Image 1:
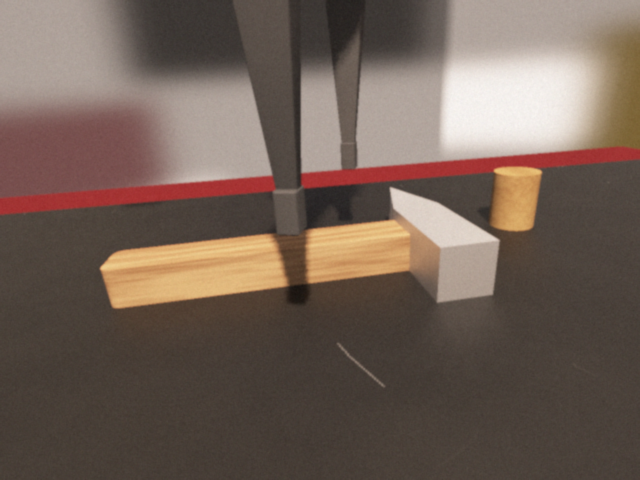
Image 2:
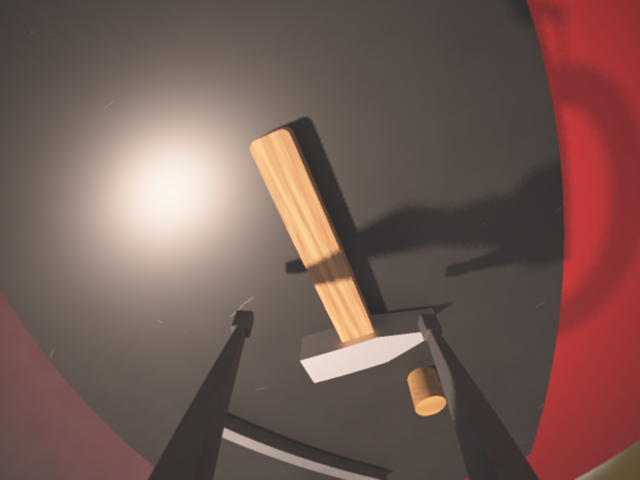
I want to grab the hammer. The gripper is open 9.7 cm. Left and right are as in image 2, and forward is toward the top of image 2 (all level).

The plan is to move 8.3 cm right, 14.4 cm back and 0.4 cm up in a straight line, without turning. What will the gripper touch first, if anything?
Nothing
